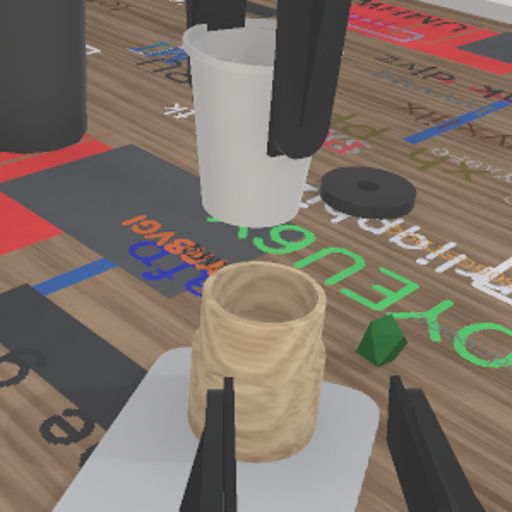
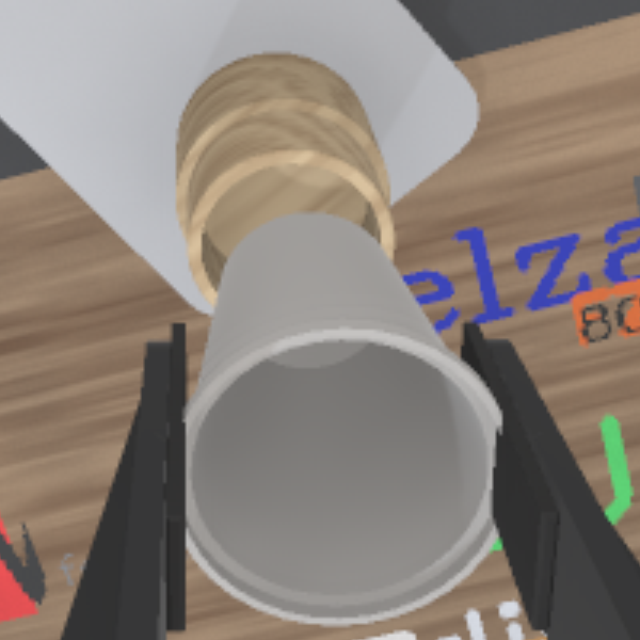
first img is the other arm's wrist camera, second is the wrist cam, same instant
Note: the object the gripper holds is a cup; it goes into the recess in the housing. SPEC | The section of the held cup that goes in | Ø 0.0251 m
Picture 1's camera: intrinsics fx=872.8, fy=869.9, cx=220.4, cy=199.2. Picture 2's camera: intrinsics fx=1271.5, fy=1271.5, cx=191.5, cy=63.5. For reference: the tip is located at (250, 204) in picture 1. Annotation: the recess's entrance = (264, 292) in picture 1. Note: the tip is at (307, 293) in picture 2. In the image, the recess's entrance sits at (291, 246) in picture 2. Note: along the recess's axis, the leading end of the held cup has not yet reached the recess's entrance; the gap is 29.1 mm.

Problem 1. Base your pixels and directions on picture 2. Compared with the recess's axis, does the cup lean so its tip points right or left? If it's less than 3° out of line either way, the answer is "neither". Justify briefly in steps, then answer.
Tip at (307, 293)
30 mm back along its center line: (328, 411)
If it were straight, that would be at (330, 416)
The difference has a component of 0.8 px left
At about 8.38 px/mm, that's 0.8 / 8.38 = 0.1 mm
Its rear end leans asin(0.1 / 30) = 0° that way
=> neither

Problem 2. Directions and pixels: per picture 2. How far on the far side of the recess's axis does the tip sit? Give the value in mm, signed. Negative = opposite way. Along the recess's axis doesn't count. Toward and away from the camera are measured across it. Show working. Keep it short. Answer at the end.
Picture 2: tip at (307, 293), recess at (291, 246)
Picture 1: tip at (250, 204), recess at (264, 292)
Let g be the gap along the axis, d the offset away from picture 2's camera, and s the offset to the right in picture 2
s ≈ 1.2 mm
In picture 2 it looks 6.8 mm out along the axis: 0.46 g + 0.89 d - 0.01 s = 6.8
In picture 1 it looks 22.3 mm out along the axis: 0.85 g + 0.38 d + 0.37 s = 22.3
Solving: g = 29.0 mm, d = -7.3 mm
=> -7.3

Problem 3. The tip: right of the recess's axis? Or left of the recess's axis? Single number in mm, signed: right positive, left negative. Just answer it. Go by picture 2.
1.2
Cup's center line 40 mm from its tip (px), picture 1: (261, 56)
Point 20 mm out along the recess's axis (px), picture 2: (301, 307)
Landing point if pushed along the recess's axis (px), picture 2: (291, 205)
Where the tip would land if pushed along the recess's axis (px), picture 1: (241, 298)

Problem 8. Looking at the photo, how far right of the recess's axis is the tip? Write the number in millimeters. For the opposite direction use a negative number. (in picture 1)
-6.1

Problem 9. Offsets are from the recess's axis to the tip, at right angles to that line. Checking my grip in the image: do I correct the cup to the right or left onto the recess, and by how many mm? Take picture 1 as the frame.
Right, 6.1 mm
